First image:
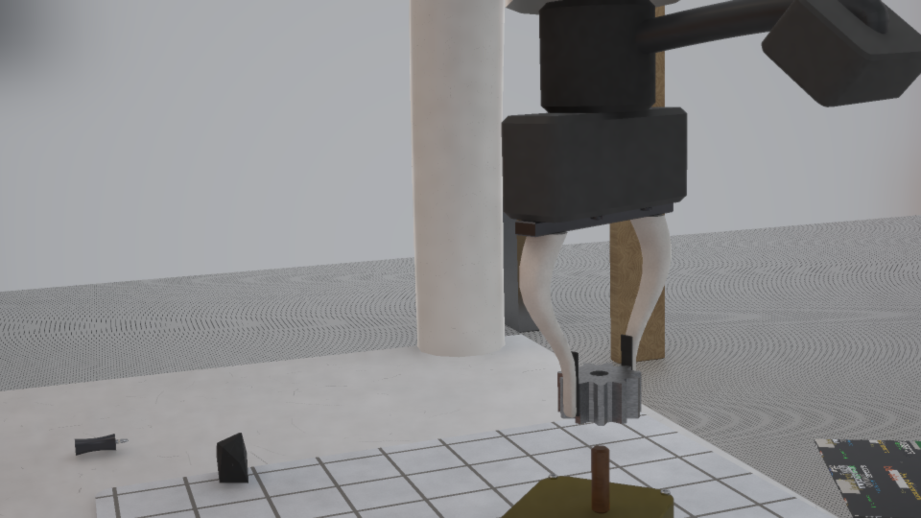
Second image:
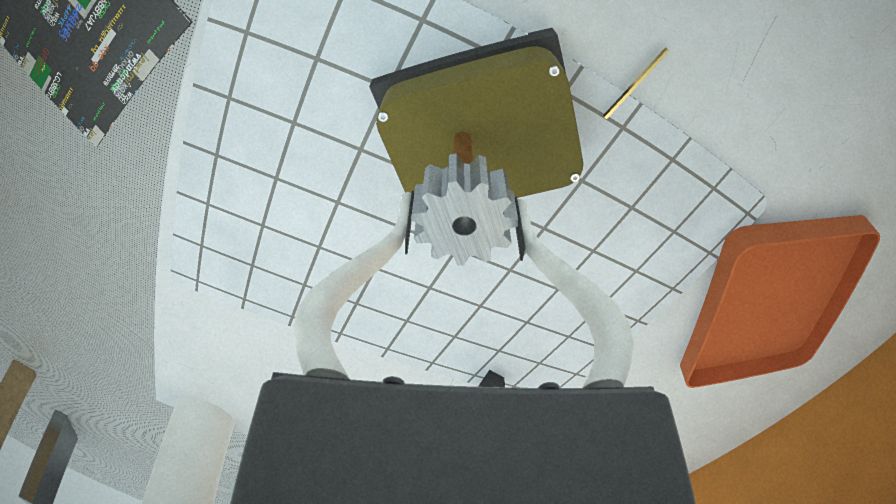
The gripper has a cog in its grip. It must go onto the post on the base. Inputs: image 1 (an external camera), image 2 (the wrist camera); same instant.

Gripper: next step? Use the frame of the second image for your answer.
It's lined up and straight, so guide it straight on.
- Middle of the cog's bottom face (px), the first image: (599, 412)
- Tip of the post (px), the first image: (600, 447)
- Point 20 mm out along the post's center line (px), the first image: (599, 404)
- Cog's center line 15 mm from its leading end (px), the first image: (599, 380)
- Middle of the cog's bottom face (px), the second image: (463, 196)
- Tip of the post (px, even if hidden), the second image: (463, 173)
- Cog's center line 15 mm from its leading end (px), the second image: (464, 220)
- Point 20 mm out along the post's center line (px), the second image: (463, 201)
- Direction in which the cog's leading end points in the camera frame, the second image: [0.02, -0.66, 0.75]
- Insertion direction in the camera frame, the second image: [0.02, -0.66, 0.75]
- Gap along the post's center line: 0.0164 m
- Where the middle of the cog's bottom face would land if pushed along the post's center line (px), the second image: (463, 173)
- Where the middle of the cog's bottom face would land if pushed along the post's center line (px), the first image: (600, 447)
